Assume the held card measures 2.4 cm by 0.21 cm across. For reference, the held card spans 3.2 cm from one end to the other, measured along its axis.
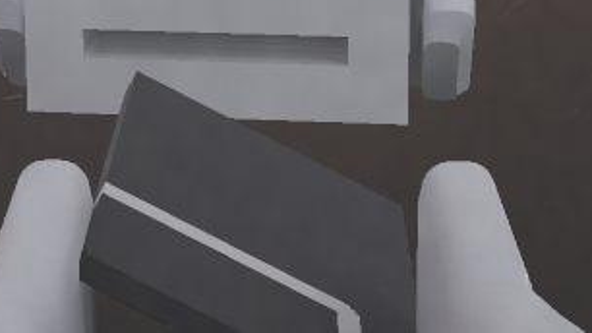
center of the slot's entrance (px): (214, 47)
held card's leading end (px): (264, 148)
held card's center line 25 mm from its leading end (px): (256, 297)
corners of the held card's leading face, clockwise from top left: (137, 69), (402, 205), (389, 226), (125, 91)
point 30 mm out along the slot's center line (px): (168, 176)
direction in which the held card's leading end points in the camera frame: [0.06, -0.18, 0.98]
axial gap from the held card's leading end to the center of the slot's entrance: 19.1 mm
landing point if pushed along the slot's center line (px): (281, 69)

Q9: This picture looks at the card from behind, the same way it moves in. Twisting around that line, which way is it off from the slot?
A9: Clockwise.

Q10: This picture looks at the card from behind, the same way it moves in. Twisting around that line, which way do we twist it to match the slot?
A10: Counterclockwise.

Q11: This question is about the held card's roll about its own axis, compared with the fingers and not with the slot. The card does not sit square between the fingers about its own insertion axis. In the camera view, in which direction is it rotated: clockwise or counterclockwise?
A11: Clockwise

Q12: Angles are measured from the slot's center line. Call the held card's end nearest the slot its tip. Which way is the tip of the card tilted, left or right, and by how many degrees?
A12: Left, 4 degrees
